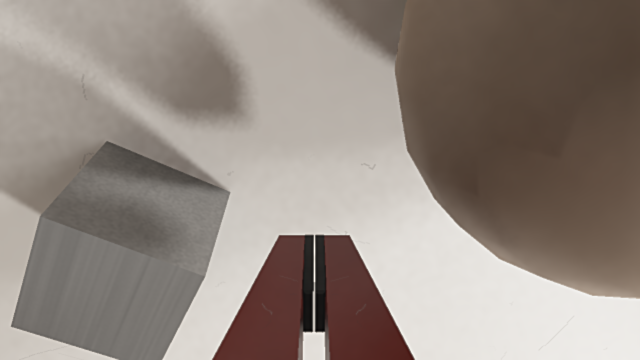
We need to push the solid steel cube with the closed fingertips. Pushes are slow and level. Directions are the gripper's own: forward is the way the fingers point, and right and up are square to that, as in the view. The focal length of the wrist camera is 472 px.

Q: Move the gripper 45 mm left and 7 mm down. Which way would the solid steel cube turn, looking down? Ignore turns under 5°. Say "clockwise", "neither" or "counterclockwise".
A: counterclockwise

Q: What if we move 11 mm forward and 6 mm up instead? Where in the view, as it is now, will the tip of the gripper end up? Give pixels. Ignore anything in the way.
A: (314, 203)
